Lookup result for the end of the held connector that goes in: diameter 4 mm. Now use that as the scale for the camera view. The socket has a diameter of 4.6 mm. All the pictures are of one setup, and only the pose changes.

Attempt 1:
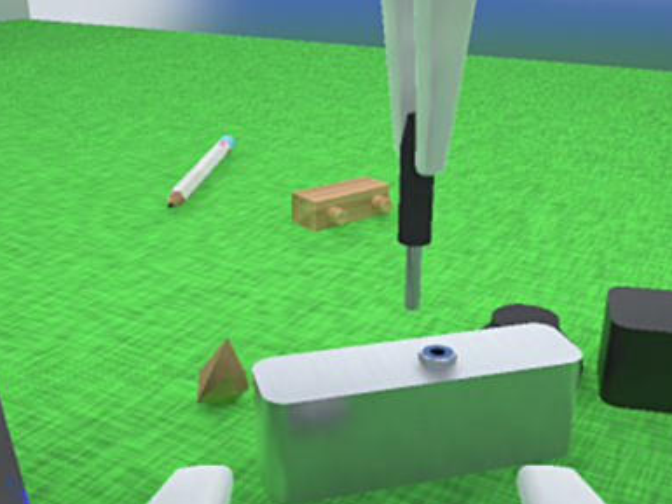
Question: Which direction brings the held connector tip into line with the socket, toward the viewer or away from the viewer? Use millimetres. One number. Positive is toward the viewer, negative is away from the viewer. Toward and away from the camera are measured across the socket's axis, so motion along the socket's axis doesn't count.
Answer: -16

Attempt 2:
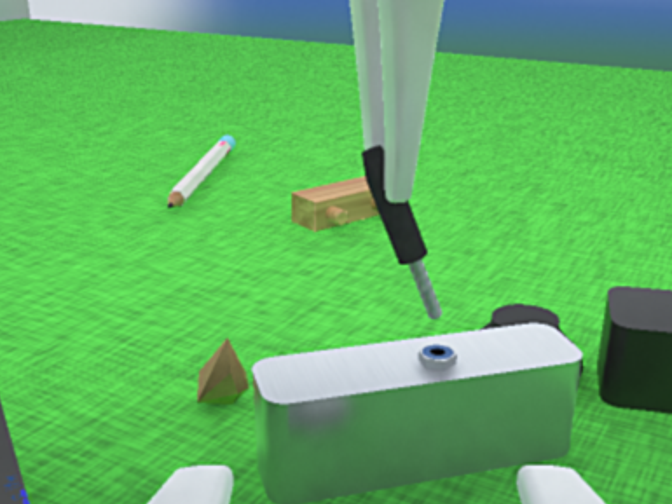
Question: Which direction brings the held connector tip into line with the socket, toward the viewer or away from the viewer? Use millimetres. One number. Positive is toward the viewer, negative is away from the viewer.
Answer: -3

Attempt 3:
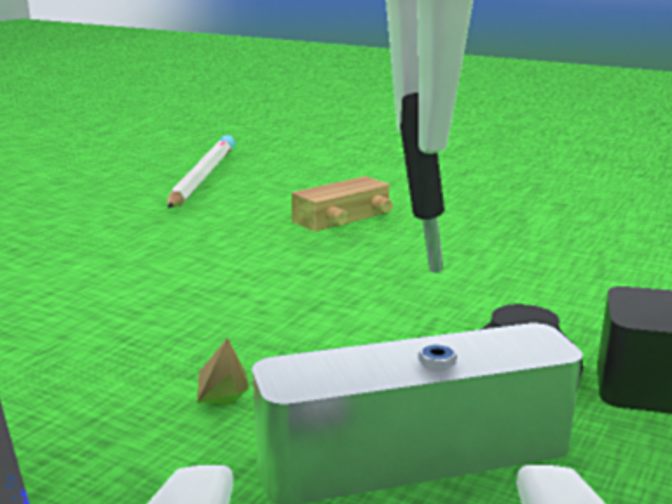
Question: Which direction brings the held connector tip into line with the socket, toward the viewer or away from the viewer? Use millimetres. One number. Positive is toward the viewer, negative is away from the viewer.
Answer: -1

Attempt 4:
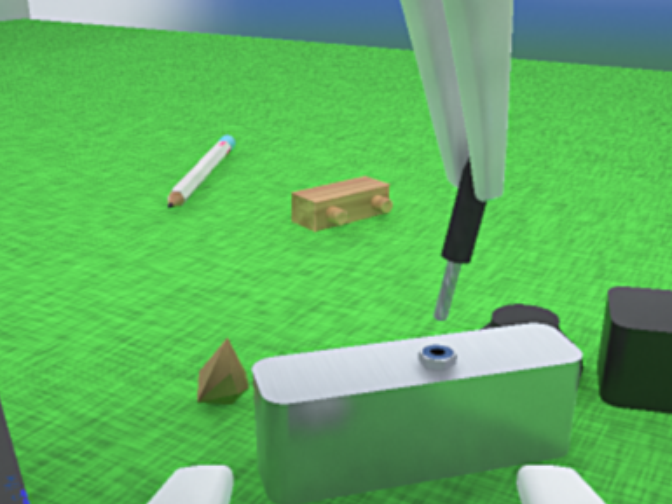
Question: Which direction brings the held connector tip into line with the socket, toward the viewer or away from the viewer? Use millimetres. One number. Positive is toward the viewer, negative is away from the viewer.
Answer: 2

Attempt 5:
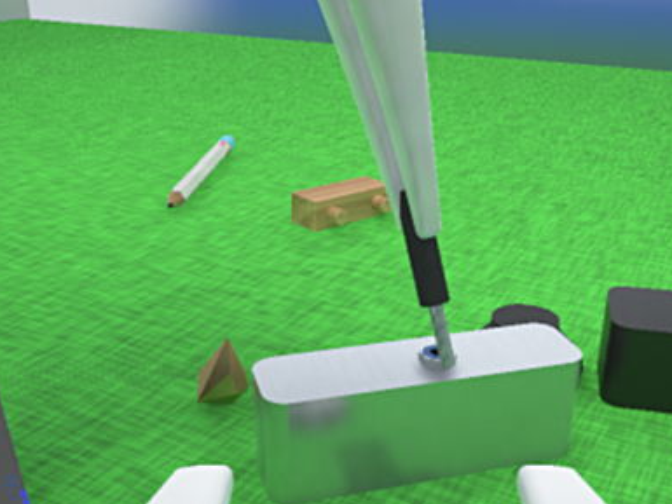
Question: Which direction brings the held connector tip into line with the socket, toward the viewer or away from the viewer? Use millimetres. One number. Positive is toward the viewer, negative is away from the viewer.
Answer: -9

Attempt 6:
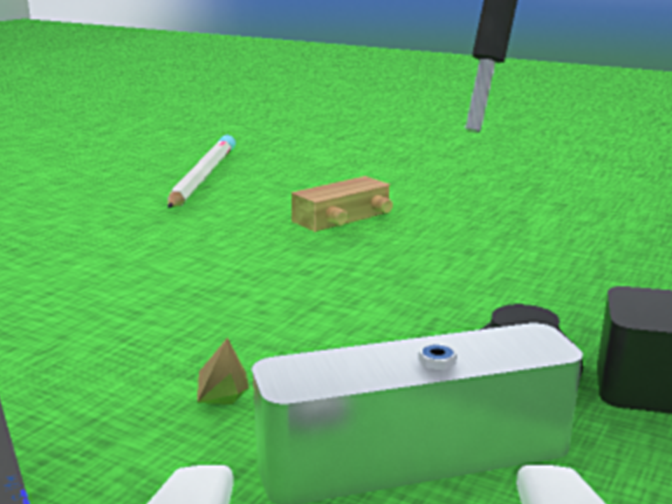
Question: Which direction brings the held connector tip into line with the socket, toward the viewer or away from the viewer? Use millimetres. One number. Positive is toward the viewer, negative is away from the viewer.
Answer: 2

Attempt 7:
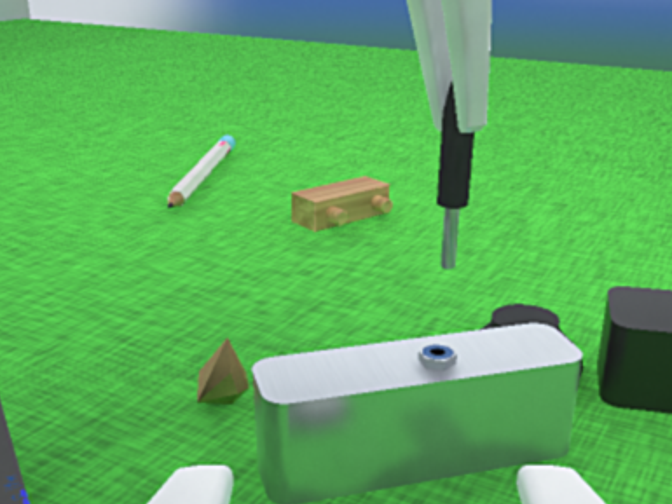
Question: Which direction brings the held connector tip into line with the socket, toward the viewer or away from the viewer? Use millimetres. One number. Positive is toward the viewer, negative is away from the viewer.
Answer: 1
